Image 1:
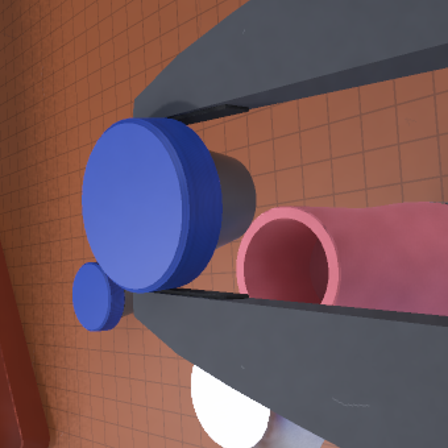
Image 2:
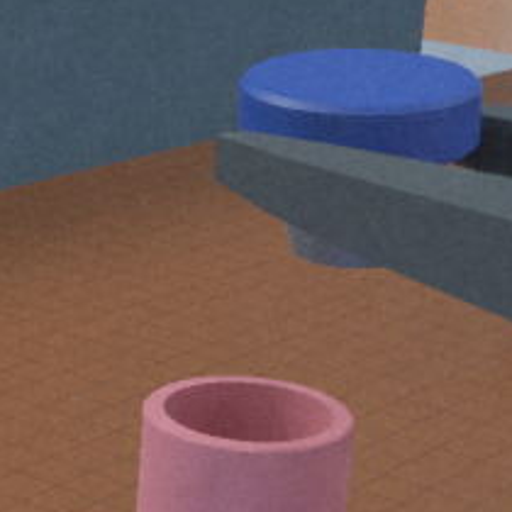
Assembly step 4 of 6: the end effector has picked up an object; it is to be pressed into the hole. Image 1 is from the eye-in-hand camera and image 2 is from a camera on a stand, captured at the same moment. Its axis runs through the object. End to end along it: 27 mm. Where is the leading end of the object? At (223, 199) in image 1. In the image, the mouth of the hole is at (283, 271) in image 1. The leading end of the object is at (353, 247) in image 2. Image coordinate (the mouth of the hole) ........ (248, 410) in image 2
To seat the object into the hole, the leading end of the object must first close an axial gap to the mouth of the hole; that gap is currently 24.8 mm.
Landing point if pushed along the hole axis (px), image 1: (297, 201)
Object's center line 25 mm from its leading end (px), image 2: (359, 92)
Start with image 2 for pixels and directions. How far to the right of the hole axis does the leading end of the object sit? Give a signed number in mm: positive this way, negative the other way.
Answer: 14.0
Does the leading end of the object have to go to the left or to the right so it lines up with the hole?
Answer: Left
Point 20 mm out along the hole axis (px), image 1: (224, 273)
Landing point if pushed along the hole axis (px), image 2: (338, 395)
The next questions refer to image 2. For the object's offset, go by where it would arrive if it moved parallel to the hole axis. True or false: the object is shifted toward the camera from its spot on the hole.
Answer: False
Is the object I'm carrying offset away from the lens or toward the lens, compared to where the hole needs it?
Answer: It's offset away from the lens.
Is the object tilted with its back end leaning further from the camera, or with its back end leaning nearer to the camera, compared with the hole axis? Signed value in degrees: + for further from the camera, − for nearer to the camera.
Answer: -4
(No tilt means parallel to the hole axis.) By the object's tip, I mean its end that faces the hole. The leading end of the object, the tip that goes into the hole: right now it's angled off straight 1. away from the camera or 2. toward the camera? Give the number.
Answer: 1
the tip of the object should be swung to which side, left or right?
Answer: left
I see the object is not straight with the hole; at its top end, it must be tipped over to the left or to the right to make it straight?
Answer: It must be tipped to the right.
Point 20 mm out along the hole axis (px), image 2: (258, 289)
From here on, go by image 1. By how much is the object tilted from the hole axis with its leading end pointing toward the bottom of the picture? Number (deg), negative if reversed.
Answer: -5
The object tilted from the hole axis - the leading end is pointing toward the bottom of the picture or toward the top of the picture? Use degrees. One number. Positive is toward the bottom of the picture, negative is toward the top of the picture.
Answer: -5
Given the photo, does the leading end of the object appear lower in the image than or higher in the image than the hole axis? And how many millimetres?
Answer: Higher, 17.4 mm
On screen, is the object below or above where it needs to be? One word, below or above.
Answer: above
